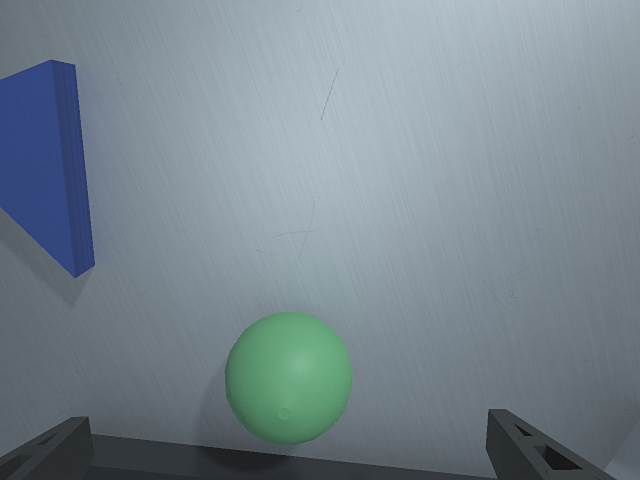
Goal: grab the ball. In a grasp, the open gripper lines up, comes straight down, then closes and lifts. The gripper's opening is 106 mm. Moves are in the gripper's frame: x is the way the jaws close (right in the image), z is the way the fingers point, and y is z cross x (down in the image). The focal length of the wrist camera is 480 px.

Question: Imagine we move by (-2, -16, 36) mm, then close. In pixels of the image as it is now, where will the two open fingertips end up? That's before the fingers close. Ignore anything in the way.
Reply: (127, 325) and (445, 318)

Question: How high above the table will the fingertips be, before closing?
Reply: 26 mm

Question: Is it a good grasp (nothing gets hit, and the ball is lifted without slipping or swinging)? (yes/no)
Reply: no

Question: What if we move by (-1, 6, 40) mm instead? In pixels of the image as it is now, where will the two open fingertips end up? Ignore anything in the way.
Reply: (144, 377) and (445, 371)

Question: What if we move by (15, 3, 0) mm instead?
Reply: (147, 443) and (541, 436)

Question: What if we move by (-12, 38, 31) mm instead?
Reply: (113, 474) and (415, 468)
